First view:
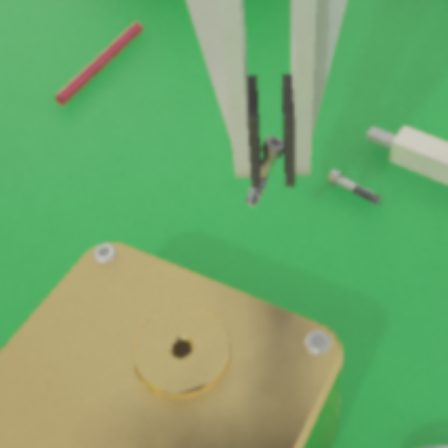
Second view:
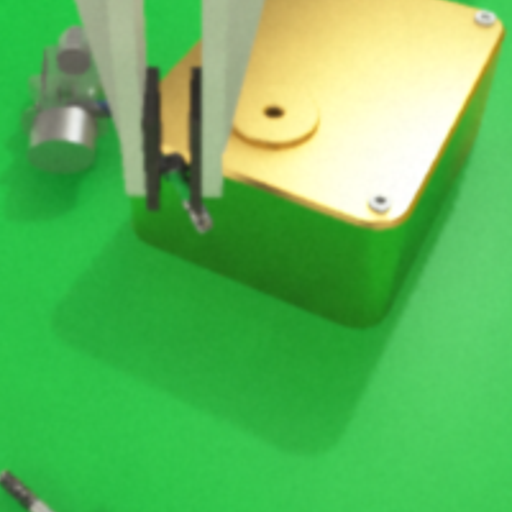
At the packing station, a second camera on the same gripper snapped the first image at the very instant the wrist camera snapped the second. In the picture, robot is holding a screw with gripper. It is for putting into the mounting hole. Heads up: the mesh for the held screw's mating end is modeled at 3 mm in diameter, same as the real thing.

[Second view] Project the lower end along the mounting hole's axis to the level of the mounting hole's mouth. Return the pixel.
[205, 235]

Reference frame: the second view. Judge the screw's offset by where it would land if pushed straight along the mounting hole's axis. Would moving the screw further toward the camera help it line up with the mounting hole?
No

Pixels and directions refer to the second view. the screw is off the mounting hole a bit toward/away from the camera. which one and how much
toward, 35 mm

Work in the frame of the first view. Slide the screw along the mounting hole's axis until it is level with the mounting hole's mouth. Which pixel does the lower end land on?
[252, 210]

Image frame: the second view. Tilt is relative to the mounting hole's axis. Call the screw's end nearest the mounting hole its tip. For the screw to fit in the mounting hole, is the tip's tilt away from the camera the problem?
Yes

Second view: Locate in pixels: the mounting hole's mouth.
[274, 111]

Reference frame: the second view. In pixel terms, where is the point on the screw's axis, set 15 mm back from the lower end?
[175, 170]

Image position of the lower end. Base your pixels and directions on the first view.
[252, 201]

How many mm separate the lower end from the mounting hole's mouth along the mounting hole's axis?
3 mm

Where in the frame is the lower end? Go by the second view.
[205, 224]

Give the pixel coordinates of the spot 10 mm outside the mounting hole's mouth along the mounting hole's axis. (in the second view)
[276, 72]

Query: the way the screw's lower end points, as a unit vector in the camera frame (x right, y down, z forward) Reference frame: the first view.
[-0.30, 0.75, 0.59]

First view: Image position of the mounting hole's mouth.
[181, 347]

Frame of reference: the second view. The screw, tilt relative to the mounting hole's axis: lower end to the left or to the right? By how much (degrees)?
Right, 19°
